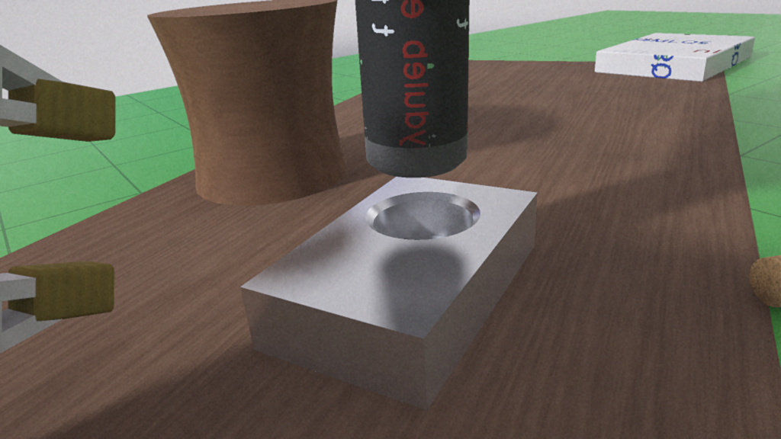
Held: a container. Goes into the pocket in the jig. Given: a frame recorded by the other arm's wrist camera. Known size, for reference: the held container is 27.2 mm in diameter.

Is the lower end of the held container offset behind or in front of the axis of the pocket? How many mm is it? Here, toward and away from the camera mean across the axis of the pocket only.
Behind, 1 mm

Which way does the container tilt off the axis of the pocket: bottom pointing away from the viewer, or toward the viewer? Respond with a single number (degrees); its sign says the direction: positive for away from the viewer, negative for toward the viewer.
1
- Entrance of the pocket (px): (422, 213)
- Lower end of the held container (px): (416, 161)
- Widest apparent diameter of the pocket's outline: 100 px
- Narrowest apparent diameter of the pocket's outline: 42 px
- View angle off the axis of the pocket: 65°
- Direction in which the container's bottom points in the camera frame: [0.05, 0.90, 0.44]
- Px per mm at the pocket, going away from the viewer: 1.5
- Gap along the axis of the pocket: 15 mm
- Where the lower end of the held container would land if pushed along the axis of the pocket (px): (419, 212)
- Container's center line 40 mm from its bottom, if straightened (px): (409, 4)
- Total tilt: 2°
